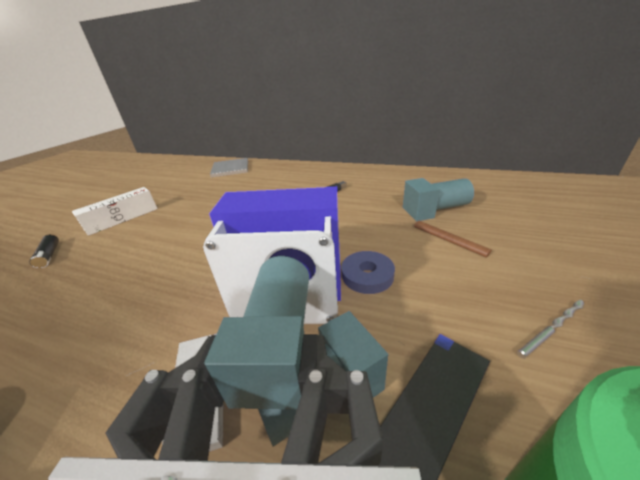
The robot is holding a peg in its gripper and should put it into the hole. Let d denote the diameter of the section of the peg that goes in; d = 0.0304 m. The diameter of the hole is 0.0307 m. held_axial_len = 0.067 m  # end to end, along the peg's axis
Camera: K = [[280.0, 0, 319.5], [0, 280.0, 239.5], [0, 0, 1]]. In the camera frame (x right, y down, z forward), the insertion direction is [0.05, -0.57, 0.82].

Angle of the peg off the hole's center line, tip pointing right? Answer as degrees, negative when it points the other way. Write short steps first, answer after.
Tip at x=283, y=276
50 mm back along its center line: x=266, y=351
If it were straight, that would be at x=266, y=351
The difference has a component of 0.0 px left
At about 2.23 px/mm, that's 0.0 / 2.23 = 0.0 mm
Its tail end leans asin(0.0 / 50) = 0° that way
Answer: 0

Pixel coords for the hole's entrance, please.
x=291, y=269

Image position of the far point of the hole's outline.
x=287, y=286

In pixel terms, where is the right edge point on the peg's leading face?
x=308, y=281

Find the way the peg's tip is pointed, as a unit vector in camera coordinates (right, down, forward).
[0.05, -0.57, 0.82]

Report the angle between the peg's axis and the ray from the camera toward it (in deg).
43°

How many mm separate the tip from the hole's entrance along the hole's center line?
7.2 mm

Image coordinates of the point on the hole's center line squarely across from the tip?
x=289, y=276

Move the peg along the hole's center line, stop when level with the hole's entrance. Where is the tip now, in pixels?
x=285, y=268

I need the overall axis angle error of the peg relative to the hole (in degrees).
0°
